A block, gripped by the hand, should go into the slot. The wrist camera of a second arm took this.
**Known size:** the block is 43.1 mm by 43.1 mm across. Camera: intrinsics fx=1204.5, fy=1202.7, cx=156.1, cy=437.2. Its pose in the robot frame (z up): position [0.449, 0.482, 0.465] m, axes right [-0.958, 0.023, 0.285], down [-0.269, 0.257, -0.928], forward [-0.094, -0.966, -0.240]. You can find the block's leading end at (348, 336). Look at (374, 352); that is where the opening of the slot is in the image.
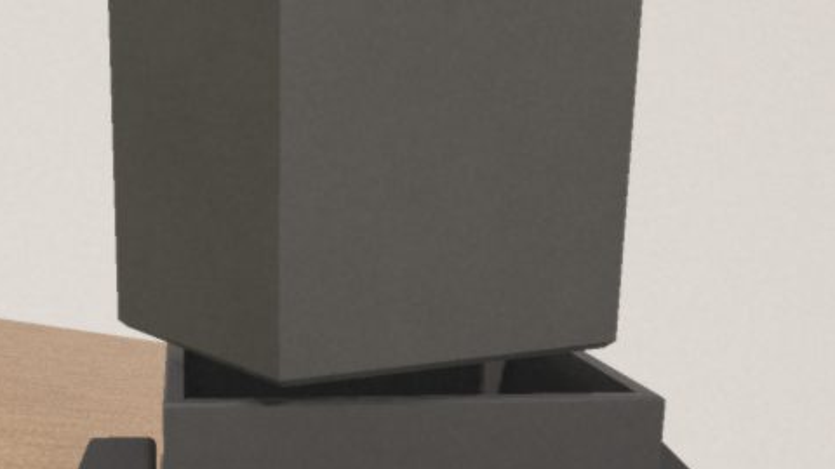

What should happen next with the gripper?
Roll the block 24.6° clockwise, as seen from its tail end. Shift the block 3.3 mm to the right and 7.8 mm away from the viewer. Then guide it straight in.

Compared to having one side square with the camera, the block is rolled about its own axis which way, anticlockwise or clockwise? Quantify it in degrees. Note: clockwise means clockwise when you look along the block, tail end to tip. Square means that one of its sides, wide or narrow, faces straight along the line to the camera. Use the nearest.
Anticlockwise, 32.3°

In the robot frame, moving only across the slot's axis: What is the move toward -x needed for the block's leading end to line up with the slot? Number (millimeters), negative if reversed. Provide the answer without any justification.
+4.4

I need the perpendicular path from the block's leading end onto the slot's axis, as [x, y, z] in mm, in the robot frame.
[-4.4, -7.0, 1.4]

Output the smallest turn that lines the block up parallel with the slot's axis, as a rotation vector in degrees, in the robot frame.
[0, 0, 0]

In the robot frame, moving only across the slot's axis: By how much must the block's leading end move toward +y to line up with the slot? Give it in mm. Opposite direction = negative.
-7.0

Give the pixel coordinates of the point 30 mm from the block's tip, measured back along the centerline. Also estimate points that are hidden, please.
(353, 79)

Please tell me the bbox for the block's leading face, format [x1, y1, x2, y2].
[126, 301, 603, 387]

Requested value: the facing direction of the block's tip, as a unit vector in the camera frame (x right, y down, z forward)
[0.02, 0.97, 0.26]

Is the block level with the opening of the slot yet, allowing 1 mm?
No

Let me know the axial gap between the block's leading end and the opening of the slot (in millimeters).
3.5 mm

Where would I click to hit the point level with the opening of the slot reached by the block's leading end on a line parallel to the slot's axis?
(347, 364)

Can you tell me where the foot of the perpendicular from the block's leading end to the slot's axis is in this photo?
(375, 326)
